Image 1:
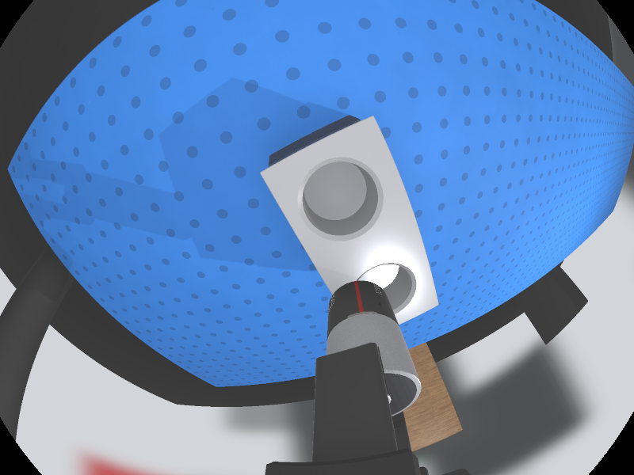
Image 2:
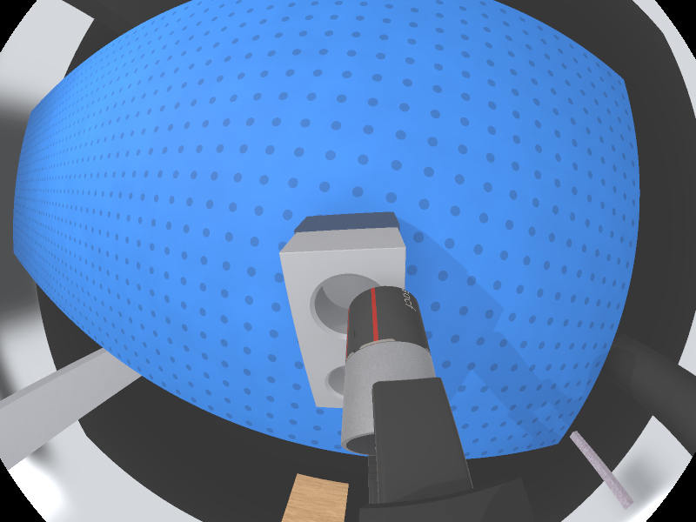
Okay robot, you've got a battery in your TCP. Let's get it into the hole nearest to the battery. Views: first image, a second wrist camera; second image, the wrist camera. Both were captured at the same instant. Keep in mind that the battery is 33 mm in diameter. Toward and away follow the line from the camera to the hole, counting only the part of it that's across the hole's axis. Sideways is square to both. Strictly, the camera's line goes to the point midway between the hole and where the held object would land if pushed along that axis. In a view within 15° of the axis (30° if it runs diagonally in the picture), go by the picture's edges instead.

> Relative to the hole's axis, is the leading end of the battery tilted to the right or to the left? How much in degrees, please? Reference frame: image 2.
left, 2°
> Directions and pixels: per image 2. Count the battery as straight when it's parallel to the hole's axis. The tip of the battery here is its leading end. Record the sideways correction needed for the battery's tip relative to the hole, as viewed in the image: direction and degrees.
Right, 2°
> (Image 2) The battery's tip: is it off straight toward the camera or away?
Toward, by 9°.
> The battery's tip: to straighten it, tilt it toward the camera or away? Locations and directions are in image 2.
Away, by 9°.
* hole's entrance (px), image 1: (384, 293)
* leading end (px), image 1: (358, 306)
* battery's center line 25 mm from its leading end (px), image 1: (363, 335)
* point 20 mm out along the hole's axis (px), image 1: (395, 317)
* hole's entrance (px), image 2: (349, 309)
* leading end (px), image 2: (383, 313)
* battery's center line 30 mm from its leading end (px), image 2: (388, 367)
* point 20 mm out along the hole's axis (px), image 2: (346, 337)
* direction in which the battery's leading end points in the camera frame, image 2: [0.04, -0.52, 0.85]
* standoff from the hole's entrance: 2 mm
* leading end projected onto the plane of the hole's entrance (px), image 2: (383, 310)
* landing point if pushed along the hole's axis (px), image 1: (357, 304)
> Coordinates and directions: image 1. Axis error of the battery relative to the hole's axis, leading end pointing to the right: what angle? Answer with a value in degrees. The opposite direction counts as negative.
2
